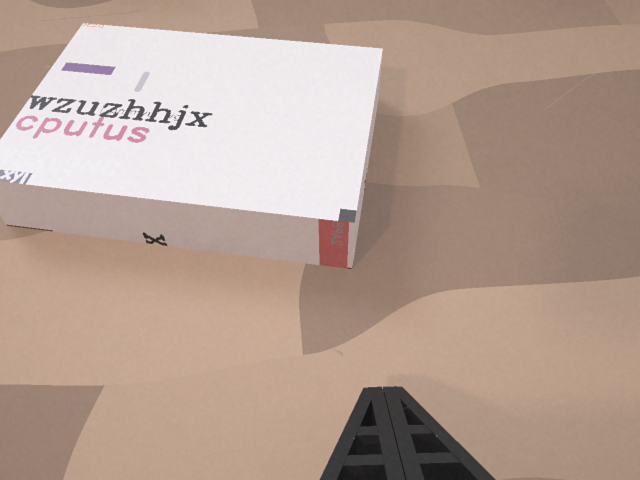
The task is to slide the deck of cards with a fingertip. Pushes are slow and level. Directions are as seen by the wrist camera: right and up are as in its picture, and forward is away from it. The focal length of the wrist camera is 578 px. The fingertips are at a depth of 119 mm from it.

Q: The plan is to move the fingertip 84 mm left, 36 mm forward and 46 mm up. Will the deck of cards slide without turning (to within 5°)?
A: No
